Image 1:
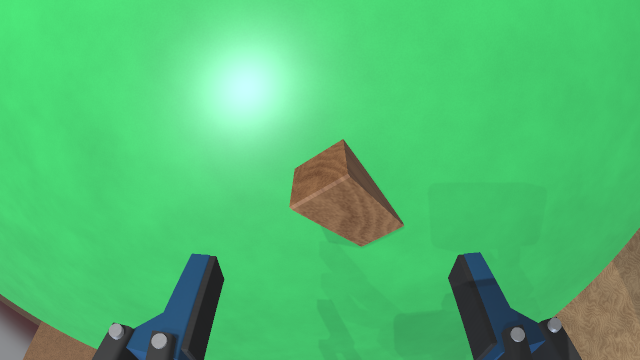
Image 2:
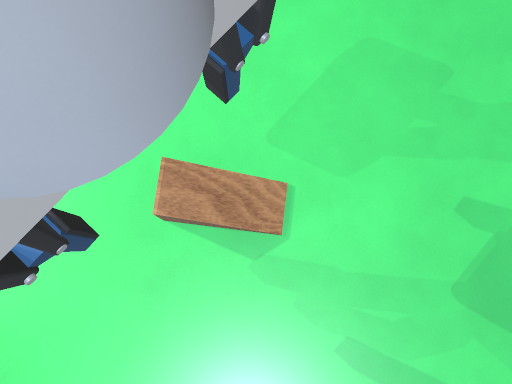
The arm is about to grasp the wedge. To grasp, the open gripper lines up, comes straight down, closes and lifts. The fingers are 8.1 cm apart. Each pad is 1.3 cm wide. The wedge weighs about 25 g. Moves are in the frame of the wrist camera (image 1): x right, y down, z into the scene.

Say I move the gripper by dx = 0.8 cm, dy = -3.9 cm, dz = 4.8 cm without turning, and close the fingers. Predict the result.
It slips out as the fingers close.
